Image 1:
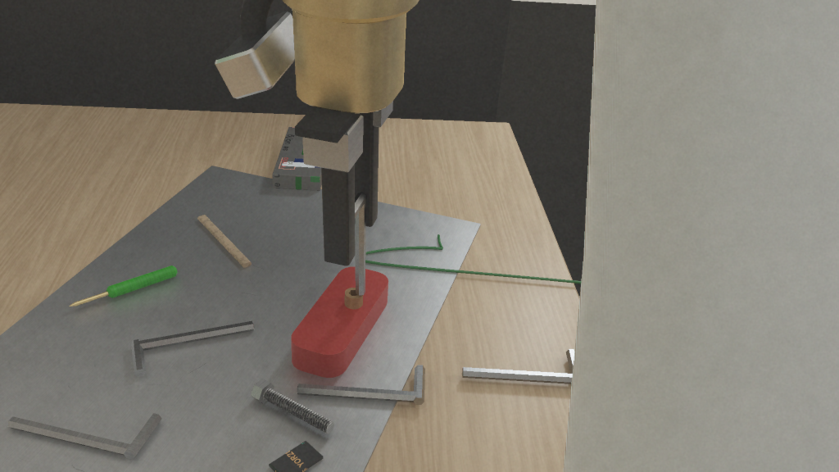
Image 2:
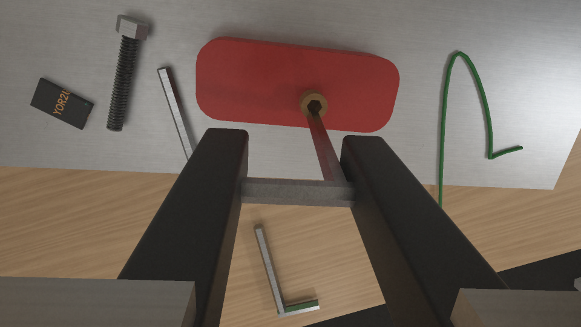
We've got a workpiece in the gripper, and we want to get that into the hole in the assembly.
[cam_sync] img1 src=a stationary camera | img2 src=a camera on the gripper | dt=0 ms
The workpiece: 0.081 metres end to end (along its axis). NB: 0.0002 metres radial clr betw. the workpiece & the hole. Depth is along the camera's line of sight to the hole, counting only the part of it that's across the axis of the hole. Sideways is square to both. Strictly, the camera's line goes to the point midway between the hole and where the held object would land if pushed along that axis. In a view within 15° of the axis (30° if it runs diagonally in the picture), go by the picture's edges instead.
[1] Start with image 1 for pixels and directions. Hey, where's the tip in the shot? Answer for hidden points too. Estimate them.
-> [360, 293]
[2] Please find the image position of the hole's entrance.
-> [354, 292]
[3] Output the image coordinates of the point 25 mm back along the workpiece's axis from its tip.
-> [360, 264]
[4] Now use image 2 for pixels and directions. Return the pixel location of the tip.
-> [313, 117]
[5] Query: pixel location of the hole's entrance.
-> [314, 106]
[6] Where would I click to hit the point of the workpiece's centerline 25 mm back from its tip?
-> [319, 133]
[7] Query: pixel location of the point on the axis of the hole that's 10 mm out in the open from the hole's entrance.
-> [317, 112]
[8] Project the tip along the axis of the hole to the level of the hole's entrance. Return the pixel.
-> [313, 116]
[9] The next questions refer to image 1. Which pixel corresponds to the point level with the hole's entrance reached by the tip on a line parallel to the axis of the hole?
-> [360, 294]
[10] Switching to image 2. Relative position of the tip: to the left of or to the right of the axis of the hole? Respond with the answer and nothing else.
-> Left
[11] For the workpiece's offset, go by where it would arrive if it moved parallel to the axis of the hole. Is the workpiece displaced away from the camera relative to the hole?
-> Yes
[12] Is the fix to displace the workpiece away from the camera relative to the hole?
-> No
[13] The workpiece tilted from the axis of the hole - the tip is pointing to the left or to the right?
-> Right
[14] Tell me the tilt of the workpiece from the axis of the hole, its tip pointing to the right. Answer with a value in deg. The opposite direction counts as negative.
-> 3
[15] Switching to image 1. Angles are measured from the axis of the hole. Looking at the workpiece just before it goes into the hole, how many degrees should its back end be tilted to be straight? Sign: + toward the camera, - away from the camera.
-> -3°
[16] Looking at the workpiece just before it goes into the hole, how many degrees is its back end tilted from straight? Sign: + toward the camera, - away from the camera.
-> +3°
